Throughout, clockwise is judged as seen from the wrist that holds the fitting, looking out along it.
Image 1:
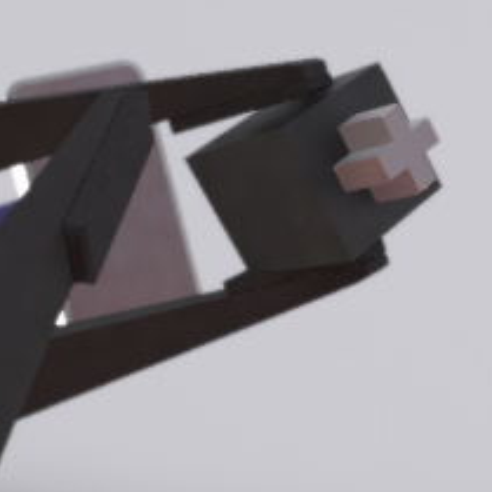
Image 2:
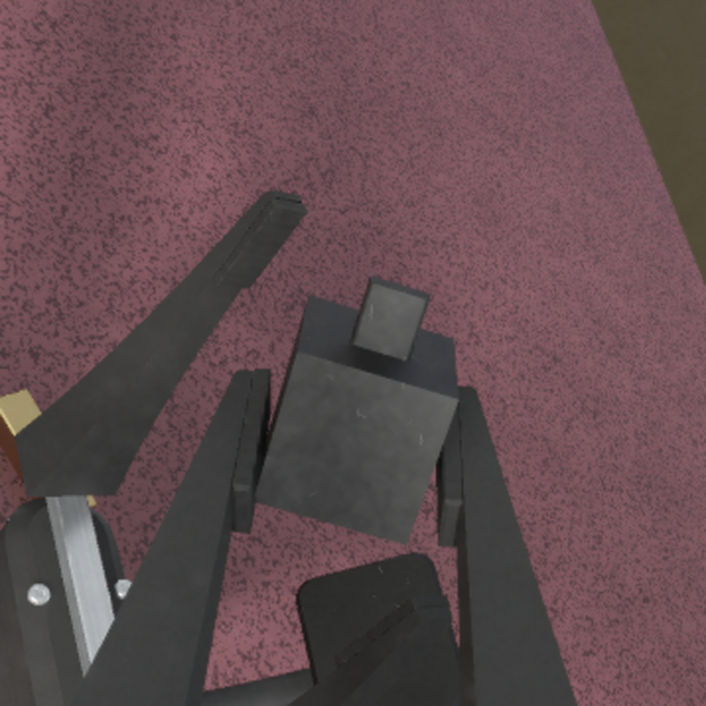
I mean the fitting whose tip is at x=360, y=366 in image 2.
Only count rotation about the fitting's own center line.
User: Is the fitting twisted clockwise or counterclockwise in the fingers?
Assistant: Clockwise
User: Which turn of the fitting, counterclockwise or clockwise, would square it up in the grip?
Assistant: Counterclockwise
